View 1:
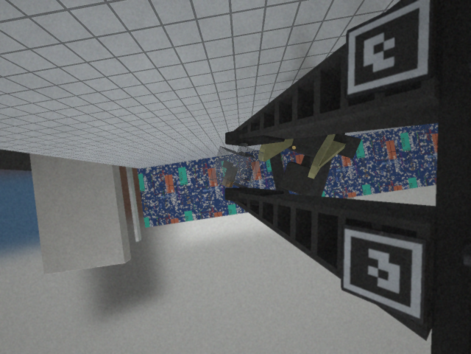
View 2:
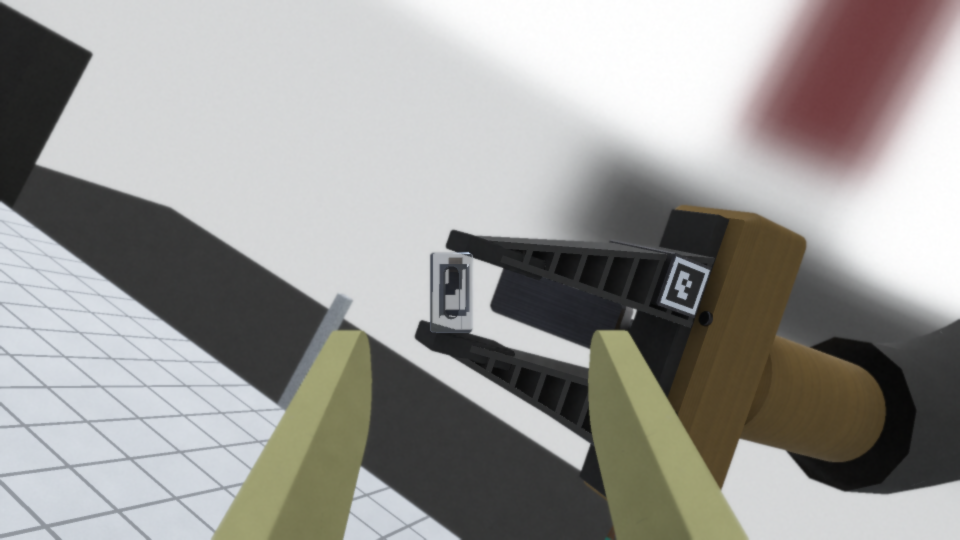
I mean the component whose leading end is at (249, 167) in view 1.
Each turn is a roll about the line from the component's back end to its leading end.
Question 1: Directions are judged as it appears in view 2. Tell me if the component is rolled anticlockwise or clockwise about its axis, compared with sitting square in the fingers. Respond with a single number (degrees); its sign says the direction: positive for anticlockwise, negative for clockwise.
19
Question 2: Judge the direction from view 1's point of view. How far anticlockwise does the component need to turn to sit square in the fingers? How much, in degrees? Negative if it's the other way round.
19
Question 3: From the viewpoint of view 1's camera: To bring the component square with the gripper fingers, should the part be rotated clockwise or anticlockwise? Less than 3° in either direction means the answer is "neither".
Anticlockwise
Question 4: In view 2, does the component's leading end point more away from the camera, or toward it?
Toward
